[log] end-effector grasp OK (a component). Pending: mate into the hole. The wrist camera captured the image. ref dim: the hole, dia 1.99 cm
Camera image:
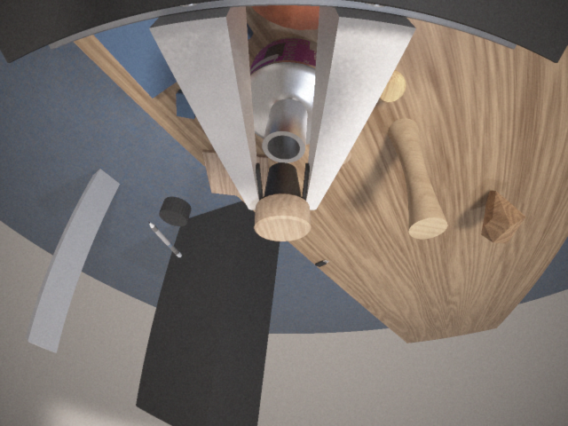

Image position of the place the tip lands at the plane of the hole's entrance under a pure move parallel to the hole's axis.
[286, 141]
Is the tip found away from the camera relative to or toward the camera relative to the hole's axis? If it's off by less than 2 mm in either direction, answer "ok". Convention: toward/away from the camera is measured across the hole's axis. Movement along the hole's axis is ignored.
toward
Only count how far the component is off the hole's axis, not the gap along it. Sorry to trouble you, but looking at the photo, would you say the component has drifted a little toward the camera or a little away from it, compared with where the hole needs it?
toward
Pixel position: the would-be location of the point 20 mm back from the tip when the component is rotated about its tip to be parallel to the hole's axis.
[278, 201]
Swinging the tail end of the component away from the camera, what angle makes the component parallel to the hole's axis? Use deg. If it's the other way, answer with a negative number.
-4
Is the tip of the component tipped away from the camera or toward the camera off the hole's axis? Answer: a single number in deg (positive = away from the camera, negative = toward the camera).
-4
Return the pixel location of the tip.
[282, 171]
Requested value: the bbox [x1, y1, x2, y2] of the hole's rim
[267, 135, 299, 159]
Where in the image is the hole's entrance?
[283, 147]
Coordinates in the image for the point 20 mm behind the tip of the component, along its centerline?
[282, 203]
